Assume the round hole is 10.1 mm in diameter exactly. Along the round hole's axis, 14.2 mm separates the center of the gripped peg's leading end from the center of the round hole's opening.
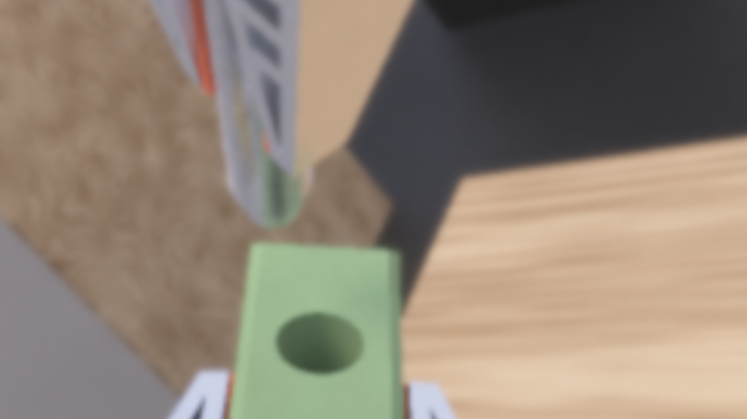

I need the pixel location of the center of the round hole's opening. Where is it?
(319, 342)

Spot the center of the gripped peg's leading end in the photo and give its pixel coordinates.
(273, 206)

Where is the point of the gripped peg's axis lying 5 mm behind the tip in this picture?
(270, 180)

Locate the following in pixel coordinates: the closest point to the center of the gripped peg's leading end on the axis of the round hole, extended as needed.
(324, 241)

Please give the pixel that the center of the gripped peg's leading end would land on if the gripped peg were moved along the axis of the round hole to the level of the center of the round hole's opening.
(270, 305)

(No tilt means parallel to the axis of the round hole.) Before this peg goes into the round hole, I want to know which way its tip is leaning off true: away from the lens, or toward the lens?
Away from the lens

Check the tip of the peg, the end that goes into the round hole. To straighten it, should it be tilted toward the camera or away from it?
Toward the camera

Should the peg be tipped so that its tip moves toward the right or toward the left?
Its tip should move toward the left.

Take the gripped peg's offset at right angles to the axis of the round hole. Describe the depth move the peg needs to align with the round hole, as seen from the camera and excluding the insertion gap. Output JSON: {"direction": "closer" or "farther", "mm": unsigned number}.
{"direction": "closer", "mm": 6}

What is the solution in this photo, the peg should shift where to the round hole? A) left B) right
B

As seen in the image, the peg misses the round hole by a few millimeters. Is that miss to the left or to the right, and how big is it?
To the left, 6 mm
